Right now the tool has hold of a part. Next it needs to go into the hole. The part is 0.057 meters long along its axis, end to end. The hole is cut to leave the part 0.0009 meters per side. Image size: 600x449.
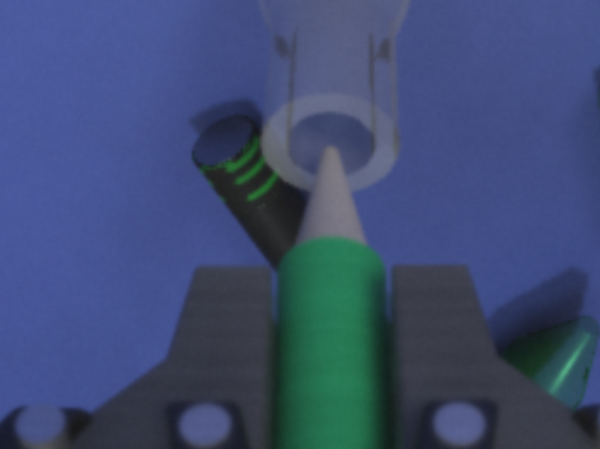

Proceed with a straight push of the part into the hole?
Not yet. Swing the part's back end 4° away from the camera, pivoting on its leading end. Then guide it straight in.
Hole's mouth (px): (330, 145)
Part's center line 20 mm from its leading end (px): (331, 262)
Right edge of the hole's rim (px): (375, 146)
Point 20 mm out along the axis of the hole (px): (327, 261)
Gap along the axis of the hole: 1.3 mm
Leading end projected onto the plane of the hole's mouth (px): (330, 145)
